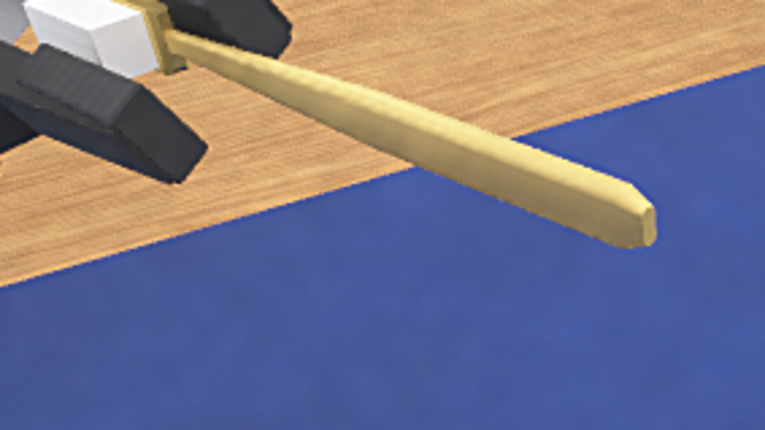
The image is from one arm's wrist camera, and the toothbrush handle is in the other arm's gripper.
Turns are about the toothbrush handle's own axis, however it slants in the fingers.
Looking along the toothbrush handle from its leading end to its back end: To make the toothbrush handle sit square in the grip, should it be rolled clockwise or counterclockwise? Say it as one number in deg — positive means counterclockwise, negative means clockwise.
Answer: +29

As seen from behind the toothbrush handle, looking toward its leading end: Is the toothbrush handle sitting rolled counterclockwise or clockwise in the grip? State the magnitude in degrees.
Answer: 29° counterclockwise

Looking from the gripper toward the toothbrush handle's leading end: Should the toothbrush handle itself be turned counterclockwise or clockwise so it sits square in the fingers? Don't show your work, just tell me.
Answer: clockwise
